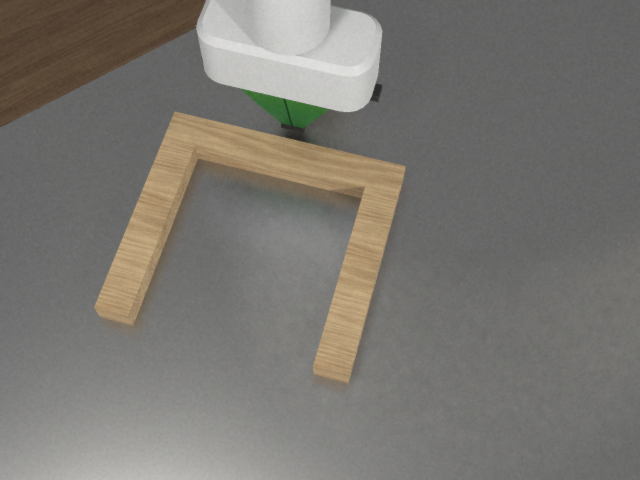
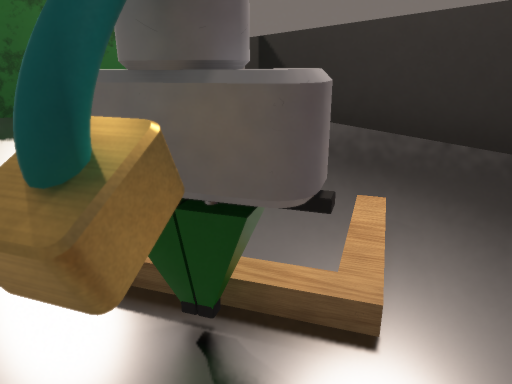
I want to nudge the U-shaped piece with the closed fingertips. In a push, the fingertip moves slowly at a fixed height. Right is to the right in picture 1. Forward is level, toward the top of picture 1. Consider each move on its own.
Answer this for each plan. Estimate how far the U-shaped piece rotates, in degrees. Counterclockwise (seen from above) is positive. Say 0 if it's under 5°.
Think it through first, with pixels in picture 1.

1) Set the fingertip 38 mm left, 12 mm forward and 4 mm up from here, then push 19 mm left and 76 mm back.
Center of mass: (264, 215)
Path: (239, 108) to (206, 203)
Looking along the push, its line passes 40 mm right of the center of mass.
Pushing on the right turns it counterclockwise.
Answer: 20

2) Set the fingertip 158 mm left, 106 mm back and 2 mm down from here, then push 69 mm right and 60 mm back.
Center of mass: (264, 215)
Path: (51, 264) to (149, 352)
Looking along the push, its line passes 117 mm right of the center of mass.
Pushing on the right turns it counterclockwise.
Answer: 20

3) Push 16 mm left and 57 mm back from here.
Center of mass: (264, 215)
Path: (294, 125) to (269, 197)
Looking along the push, its line passes 1 mm right of the center of mass.
That leaves almost no lever to turn it.
Answer: 0

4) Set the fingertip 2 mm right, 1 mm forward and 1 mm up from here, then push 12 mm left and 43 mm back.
Center of mass: (264, 215)
Path: (297, 123) to (278, 176)
The line of the push goes through the center of mass.
That leaves almost no lever to turn it.
Answer: 0

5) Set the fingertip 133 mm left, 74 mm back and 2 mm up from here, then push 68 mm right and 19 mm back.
Center of mass: (264, 215)
Path: (94, 218) to (194, 243)
Looking along the push, its line passes 32 mm right of the center of mass.
Pushing on the right turns it counterclockwise.
Answer: 10

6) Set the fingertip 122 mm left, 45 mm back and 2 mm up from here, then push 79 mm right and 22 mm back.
Center of mass: (264, 215)
Path: (113, 179) to (227, 207)
Looking along the push, its line passes 1 mm right of the center of mass.
That leaves almost no lever to turn it.
Answer: 0
